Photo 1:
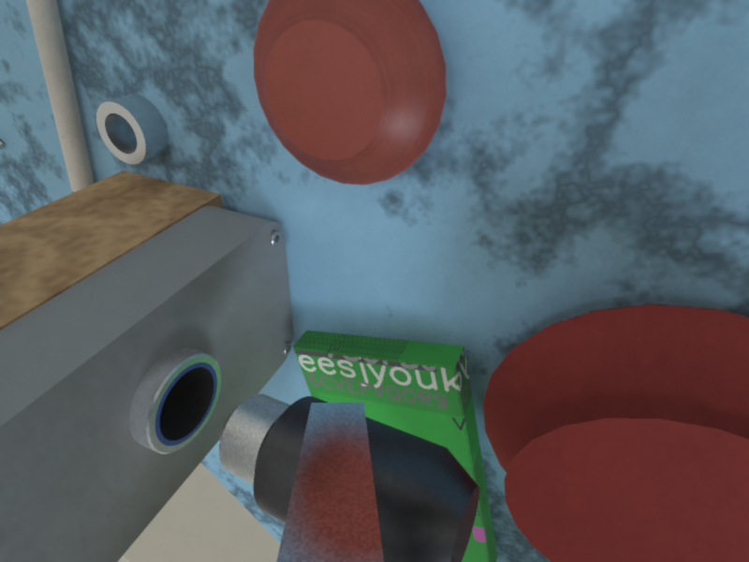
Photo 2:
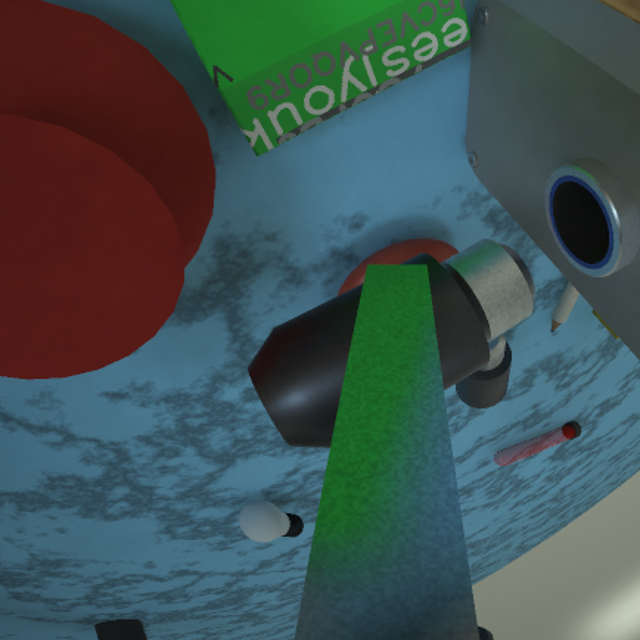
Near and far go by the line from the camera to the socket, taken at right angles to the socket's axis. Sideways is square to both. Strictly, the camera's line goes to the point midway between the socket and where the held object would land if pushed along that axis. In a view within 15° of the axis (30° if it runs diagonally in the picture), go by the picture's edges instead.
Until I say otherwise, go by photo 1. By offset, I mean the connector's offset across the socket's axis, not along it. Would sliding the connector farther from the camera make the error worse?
No
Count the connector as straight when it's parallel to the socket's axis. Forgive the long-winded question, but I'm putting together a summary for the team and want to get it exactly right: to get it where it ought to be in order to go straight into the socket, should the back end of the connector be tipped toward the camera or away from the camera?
Away
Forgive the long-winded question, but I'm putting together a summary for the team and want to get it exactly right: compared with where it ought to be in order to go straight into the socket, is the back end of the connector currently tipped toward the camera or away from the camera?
Toward
